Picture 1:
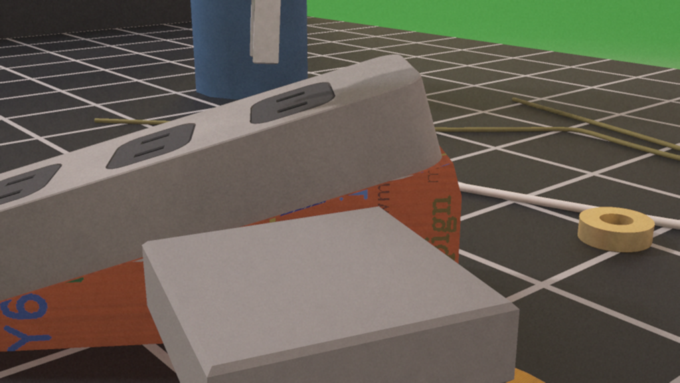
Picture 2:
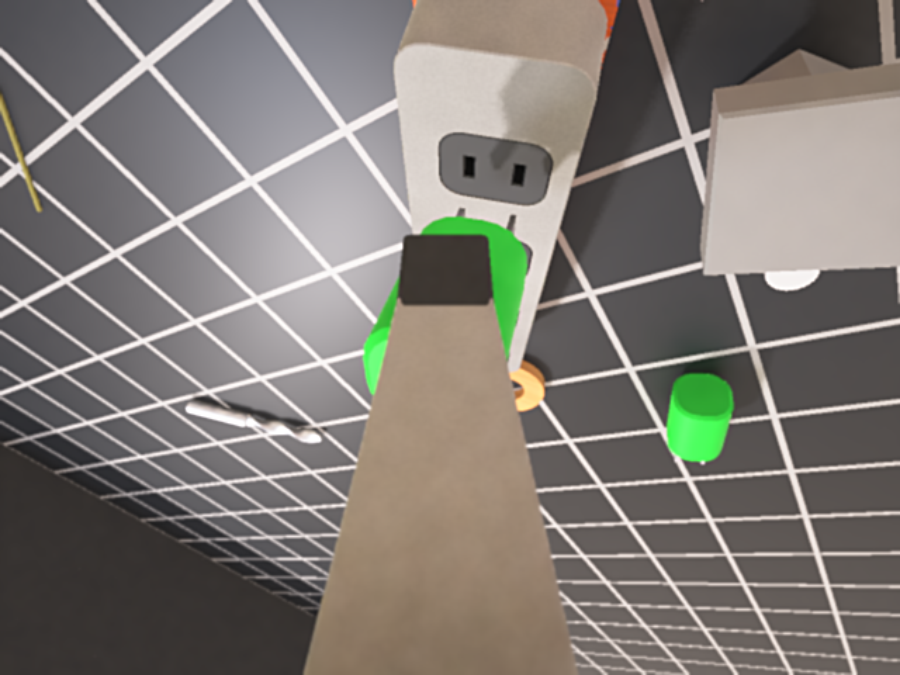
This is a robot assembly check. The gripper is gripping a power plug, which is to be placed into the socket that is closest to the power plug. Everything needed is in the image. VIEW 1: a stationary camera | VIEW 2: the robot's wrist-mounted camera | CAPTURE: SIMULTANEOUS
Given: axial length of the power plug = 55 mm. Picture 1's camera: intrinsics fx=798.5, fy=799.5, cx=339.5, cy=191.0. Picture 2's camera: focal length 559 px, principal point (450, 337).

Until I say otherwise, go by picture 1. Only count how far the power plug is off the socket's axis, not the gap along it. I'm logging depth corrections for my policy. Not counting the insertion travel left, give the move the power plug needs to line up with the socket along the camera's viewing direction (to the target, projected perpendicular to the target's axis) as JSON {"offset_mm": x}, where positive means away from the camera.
{"offset_mm": 0.9}
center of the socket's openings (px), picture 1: (291, 101)

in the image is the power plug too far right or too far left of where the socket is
too far left

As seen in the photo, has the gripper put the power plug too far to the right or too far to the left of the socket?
It has put it too far to the left.
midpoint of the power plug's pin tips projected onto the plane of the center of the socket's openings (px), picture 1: (278, 106)
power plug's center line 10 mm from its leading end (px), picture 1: (264, 20)

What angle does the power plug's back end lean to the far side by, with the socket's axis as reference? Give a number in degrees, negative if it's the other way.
1
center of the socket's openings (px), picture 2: (493, 171)
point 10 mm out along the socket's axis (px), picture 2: (486, 202)
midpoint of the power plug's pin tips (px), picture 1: (263, 60)
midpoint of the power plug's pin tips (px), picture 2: (487, 221)
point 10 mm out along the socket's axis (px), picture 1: (279, 65)

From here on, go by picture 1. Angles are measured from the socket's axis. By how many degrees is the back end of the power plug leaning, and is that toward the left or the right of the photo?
20°, toward the right.

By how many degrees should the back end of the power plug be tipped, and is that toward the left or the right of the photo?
20°, toward the left.
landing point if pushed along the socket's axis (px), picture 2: (496, 181)

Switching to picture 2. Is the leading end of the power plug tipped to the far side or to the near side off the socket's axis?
far side

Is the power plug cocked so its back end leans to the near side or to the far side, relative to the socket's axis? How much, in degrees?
near side, 20°
